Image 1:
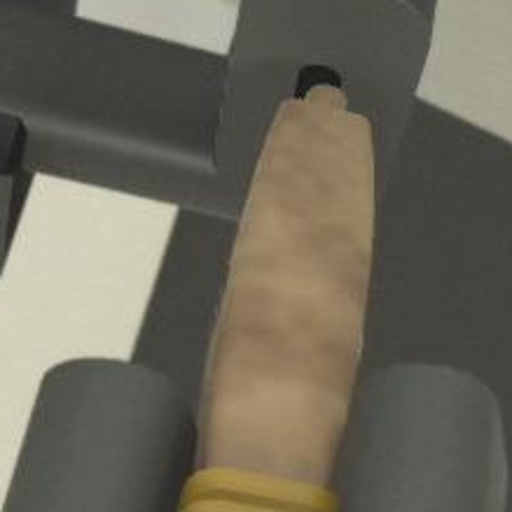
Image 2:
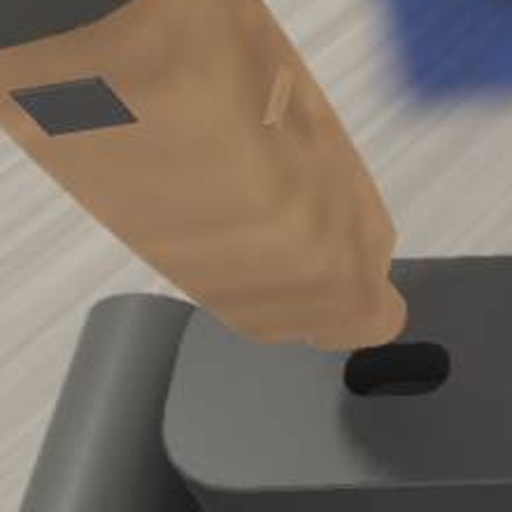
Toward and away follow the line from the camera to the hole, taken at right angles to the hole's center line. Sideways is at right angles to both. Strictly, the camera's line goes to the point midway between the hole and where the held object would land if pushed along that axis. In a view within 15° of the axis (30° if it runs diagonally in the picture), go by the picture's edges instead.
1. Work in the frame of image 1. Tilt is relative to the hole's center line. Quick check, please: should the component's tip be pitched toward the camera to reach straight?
Yes
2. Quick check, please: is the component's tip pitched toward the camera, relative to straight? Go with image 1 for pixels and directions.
No
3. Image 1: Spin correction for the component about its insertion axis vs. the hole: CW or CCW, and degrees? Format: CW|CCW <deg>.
CCW 2.5
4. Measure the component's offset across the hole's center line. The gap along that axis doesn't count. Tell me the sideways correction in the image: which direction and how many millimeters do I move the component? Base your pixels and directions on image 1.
Left, 1 mm
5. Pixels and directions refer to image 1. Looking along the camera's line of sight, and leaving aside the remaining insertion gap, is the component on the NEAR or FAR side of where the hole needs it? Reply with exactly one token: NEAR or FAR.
NEAR
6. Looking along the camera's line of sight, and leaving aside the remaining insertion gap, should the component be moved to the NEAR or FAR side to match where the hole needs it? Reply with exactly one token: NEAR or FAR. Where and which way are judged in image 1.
FAR
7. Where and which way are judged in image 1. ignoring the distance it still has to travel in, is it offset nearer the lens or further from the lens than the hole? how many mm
nearer the lens, 2 mm
